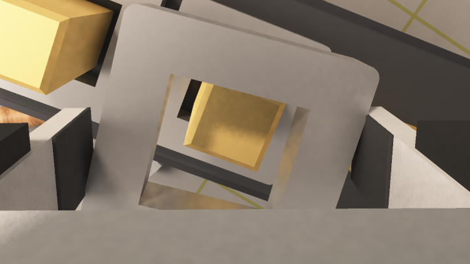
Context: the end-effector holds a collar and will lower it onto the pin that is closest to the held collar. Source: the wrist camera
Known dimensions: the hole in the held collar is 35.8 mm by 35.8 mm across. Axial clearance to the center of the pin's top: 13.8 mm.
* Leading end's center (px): [222, 139]
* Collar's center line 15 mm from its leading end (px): [222, 157]
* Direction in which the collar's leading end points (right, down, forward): [0.00, -0.22, 0.98]
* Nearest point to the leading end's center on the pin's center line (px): [236, 137]
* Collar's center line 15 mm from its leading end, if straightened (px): [222, 157]
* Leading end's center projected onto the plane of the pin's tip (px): [222, 126]
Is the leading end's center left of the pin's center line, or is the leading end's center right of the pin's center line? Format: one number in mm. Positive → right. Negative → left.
-4.0
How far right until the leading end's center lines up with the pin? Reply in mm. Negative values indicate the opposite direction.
4.0
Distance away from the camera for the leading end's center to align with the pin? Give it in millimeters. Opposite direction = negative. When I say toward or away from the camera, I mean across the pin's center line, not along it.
-0.4
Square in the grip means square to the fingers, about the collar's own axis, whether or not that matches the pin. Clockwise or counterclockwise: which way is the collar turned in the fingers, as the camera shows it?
clockwise
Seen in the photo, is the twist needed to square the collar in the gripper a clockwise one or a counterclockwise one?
It's a counterclockwise twist.
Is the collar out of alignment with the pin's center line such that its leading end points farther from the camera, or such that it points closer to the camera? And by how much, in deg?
0°
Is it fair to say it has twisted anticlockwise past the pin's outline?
Yes
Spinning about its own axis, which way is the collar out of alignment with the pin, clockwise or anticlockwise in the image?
It's out anticlockwise.
